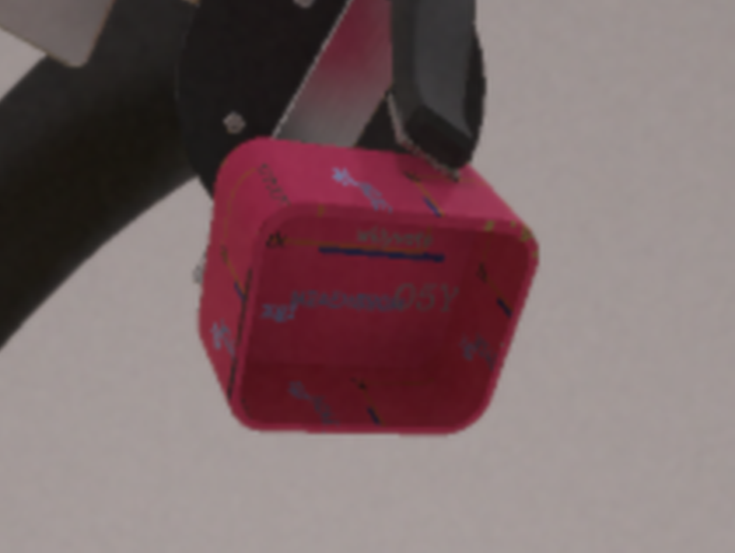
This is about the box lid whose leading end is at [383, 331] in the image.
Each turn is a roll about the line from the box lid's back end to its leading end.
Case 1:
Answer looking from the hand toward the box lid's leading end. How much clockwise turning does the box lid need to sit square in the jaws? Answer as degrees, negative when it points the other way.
-21

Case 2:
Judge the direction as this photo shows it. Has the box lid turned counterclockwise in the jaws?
Yes

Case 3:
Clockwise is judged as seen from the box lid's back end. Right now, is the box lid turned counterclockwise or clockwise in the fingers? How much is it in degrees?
21° clockwise
